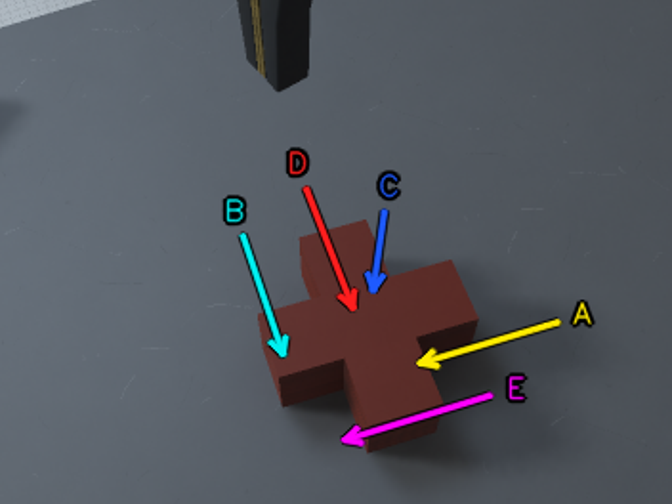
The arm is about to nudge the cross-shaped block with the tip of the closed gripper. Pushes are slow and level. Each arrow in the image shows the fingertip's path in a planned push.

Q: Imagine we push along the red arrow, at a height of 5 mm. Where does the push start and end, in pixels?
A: From (306, 189) to (352, 307)

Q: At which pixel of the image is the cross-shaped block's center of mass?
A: (366, 333)

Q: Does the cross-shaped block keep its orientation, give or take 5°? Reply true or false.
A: true
